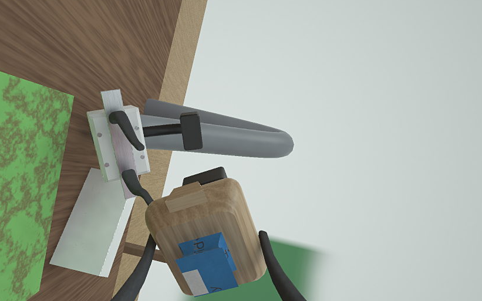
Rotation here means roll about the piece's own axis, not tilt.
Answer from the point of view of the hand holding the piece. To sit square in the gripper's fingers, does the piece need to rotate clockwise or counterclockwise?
Clockwise

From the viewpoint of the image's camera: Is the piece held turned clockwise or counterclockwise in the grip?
Counterclockwise

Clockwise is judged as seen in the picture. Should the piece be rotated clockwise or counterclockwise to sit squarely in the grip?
Clockwise
